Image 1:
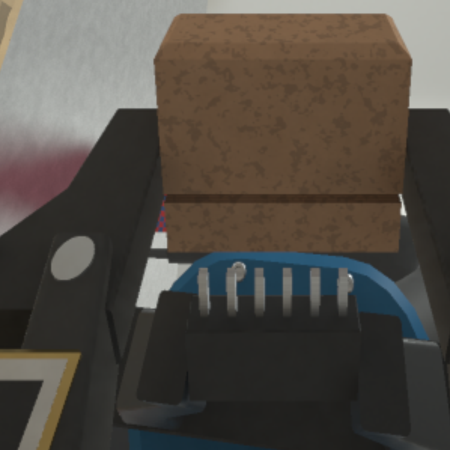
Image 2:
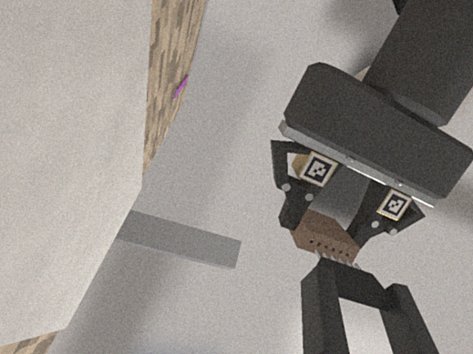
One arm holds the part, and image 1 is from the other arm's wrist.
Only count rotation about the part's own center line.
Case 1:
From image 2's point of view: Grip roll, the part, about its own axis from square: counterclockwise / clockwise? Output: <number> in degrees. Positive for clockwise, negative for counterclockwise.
6
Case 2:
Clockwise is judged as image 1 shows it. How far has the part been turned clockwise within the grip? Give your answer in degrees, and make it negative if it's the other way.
-6
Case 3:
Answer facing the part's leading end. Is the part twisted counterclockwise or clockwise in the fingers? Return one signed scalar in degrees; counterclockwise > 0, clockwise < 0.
6
